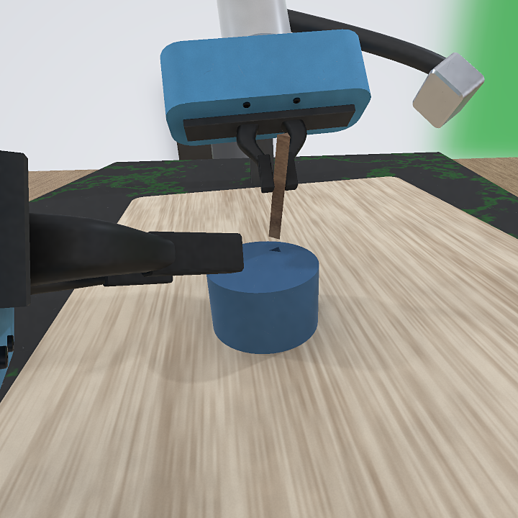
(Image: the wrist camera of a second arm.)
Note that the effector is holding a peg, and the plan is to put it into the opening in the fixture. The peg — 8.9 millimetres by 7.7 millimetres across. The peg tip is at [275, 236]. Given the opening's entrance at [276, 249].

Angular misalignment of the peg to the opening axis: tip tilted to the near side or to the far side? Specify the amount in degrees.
8.8 degrees to the far side

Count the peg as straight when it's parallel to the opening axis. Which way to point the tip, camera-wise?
Toward the camera.

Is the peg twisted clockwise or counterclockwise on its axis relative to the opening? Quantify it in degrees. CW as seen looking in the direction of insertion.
Hard to tell from this view: probably between 6.0 degrees clockwise and 34.0 degrees counterclockwise. I'd look again from closer, or from another side.

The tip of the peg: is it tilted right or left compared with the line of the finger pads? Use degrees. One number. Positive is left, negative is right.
6.2

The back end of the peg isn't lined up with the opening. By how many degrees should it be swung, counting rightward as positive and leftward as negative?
-6.4°

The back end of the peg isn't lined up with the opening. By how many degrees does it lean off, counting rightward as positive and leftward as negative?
+6.4°

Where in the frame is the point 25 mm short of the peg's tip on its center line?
[278, 207]

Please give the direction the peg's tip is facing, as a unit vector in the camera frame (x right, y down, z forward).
[-0.06, 0.82, 0.57]

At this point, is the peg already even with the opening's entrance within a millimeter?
no

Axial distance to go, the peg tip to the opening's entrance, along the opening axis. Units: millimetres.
9.3 mm

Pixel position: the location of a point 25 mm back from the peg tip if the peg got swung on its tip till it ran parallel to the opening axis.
[274, 205]

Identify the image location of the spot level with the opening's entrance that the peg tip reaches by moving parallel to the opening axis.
[275, 247]
